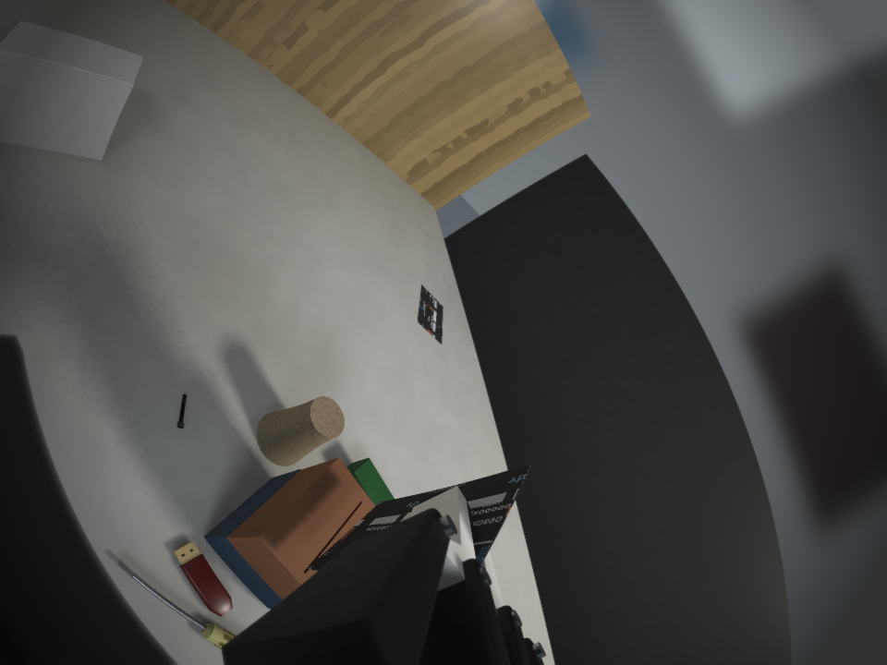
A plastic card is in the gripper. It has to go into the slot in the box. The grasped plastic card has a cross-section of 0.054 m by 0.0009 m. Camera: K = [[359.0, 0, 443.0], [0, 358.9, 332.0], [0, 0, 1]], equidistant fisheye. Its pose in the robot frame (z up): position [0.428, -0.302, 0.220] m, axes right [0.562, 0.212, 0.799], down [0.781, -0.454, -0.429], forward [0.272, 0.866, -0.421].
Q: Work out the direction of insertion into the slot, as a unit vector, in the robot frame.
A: [0.00, 0.00, -1.00]
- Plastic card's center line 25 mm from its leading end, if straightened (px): (385, 529)

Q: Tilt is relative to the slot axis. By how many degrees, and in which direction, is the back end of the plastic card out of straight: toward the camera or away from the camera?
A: 5°, toward the camera
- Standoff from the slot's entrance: 13.1 mm

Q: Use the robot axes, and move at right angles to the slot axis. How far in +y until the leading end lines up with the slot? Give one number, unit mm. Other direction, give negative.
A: 2.1

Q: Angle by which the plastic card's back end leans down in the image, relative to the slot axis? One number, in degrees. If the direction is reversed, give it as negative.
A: 1

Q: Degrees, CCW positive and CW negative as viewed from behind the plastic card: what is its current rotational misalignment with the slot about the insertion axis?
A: -7°

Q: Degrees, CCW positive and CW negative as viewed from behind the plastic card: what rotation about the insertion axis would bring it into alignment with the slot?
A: 7°
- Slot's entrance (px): (335, 535)

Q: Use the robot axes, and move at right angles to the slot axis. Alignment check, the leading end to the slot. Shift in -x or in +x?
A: +x
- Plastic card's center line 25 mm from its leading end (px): (381, 530)
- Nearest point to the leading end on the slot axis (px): (352, 533)

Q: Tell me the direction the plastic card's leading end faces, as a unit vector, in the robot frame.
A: [0.05, 0.07, -1.00]
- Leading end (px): (346, 533)
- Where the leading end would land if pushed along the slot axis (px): (329, 535)
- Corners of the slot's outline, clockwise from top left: (360, 502), (361, 503), (306, 572), (304, 570)

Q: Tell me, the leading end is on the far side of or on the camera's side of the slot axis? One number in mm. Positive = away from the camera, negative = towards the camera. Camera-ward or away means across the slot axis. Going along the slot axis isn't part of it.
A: -3.3

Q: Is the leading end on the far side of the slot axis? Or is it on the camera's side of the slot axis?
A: Camera's side
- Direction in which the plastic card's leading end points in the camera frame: [-0.75, 0.44, 0.49]

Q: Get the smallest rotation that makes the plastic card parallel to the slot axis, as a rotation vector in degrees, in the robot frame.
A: [-4, 3, 0]
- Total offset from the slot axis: 3.3 mm
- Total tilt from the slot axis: 5 degrees
